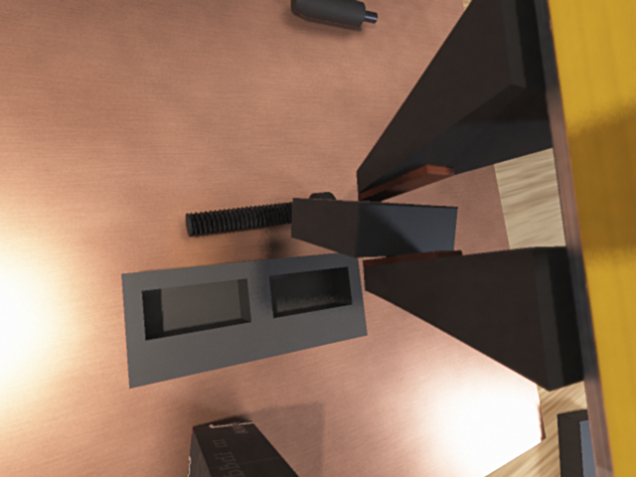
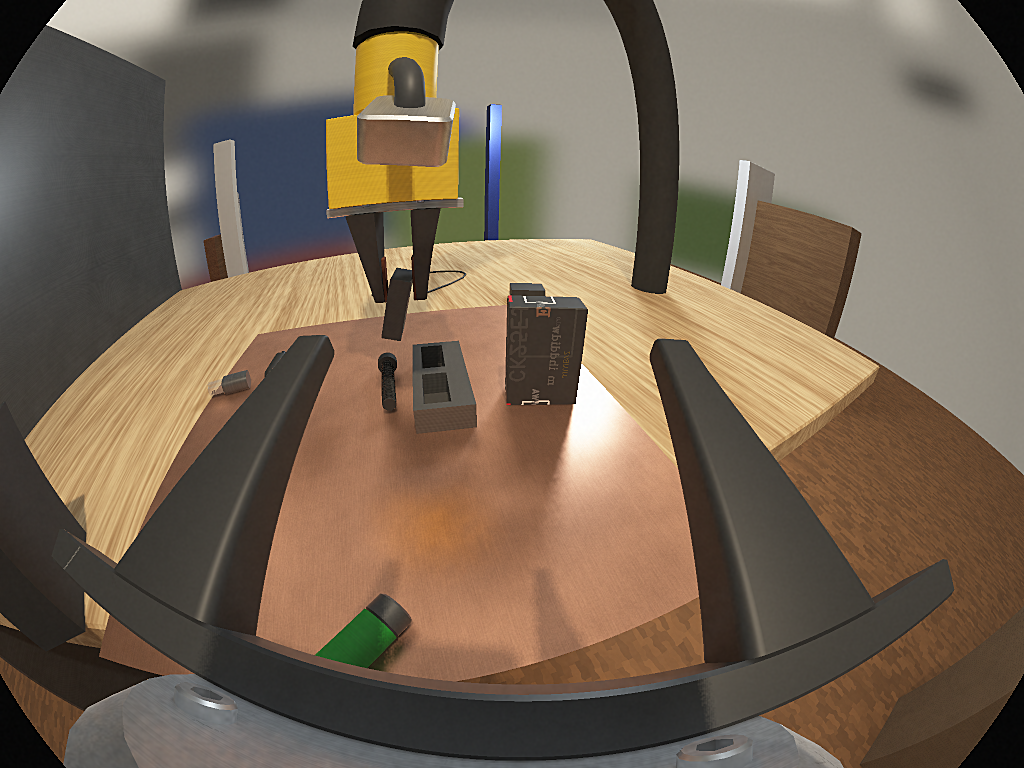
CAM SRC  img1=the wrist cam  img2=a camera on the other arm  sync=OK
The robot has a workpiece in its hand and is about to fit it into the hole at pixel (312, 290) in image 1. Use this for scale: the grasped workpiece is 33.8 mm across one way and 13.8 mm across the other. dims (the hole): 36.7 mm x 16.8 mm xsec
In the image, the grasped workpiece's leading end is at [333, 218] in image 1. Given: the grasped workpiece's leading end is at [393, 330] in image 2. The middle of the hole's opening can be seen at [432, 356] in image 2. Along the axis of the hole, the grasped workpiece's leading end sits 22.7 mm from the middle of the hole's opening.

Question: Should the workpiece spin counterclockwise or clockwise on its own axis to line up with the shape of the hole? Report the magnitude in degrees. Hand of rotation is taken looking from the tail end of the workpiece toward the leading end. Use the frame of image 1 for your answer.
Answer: Counterclockwise, 3.5°
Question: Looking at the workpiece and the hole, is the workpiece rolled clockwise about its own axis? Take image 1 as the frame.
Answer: Yes
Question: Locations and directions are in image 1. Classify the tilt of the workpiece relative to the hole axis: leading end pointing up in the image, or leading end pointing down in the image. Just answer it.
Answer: Up
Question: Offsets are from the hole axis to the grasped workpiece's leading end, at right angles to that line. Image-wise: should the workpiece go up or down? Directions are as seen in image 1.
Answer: Down
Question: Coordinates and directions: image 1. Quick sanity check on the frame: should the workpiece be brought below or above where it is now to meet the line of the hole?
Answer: Below
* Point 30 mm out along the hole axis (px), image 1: [350, 291]
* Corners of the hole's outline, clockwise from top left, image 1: [268, 275], [348, 266], [352, 304], [273, 318]
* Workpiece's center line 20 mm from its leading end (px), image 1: [363, 223]
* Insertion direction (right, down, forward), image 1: [-0.44, 0.12, 0.89]
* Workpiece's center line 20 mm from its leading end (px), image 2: [397, 304]
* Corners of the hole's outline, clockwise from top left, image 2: [420, 346], [441, 345], [445, 366], [421, 368]
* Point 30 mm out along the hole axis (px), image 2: [429, 318]
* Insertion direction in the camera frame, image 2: [-0.03, 0.86, 0.51]
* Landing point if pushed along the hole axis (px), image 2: [397, 358]
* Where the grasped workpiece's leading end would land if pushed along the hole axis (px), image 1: [308, 227]
